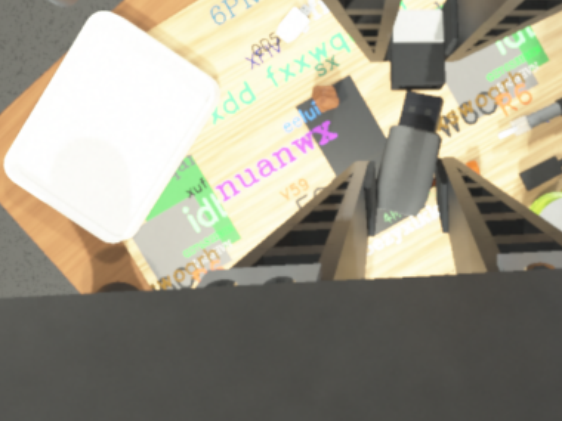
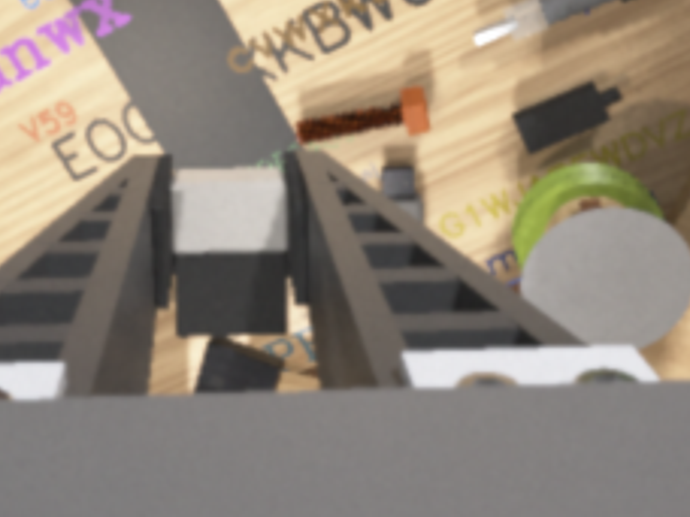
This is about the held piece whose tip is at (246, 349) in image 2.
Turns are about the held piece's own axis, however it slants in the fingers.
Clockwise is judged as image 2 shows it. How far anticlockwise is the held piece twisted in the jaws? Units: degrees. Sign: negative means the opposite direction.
-12.2
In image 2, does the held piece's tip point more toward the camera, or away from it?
toward
